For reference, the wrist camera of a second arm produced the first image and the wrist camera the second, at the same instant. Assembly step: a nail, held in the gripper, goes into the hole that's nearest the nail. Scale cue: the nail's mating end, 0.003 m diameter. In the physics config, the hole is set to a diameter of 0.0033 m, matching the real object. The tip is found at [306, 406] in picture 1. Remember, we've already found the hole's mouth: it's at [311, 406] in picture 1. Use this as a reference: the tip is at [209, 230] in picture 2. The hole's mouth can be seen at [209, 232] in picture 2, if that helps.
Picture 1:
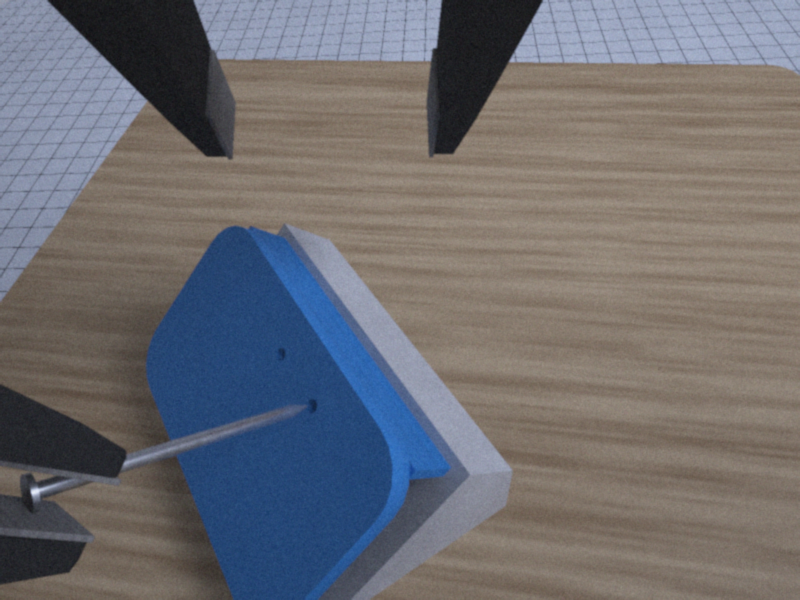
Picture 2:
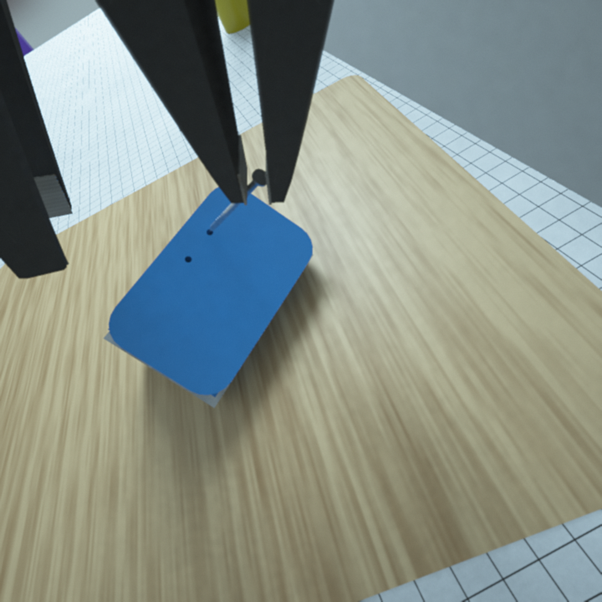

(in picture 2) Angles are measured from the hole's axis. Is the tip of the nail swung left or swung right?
It's swung left.
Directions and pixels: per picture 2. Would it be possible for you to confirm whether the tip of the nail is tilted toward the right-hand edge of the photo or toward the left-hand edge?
It is tilted toward the left-hand edge.
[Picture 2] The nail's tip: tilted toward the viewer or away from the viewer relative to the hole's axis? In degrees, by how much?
Away, 2°
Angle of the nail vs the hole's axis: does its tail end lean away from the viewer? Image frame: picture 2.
No
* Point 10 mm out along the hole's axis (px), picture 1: [279, 404]
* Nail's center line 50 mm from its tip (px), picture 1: [76, 478]
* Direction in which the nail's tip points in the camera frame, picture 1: [0.67, -0.12, 0.73]
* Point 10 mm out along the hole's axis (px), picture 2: [210, 223]
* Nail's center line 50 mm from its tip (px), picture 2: [252, 186]
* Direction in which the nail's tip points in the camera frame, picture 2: [-0.53, 0.19, 0.83]
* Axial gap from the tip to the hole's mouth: 1.7 mm
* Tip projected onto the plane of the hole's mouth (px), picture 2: [209, 232]
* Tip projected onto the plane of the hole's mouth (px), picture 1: [311, 406]
